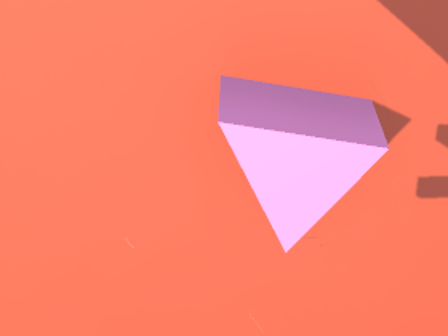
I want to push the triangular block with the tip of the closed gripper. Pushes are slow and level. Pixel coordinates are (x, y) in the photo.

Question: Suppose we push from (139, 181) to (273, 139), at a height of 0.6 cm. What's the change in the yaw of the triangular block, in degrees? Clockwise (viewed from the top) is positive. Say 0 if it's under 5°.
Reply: 0
